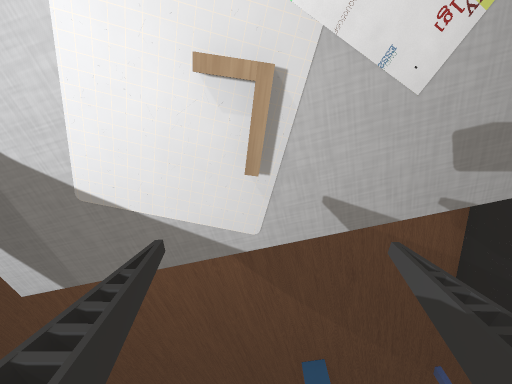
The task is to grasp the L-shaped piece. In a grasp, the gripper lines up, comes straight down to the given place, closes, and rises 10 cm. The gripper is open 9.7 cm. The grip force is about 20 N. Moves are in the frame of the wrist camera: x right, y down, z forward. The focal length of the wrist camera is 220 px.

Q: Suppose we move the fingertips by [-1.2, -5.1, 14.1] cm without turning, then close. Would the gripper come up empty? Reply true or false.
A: false
